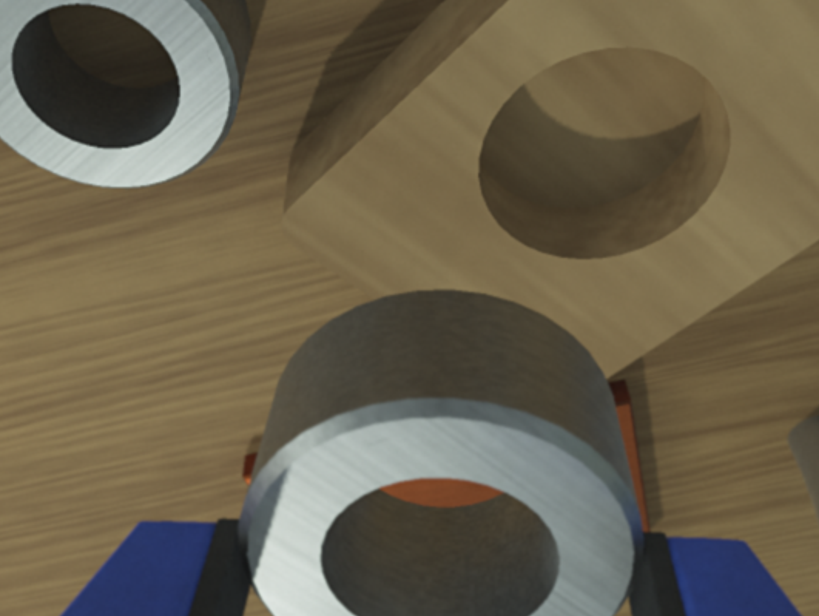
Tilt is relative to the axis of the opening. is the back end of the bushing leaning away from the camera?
no
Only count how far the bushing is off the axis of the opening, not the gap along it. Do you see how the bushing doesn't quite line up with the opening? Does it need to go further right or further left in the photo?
It needs to go further right.
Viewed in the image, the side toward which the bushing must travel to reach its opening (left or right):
Right
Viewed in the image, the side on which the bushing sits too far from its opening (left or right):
Left
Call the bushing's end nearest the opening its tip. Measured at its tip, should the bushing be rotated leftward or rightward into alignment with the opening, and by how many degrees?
Leftward, 2°
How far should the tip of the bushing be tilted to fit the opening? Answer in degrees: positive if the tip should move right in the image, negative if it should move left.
-2°
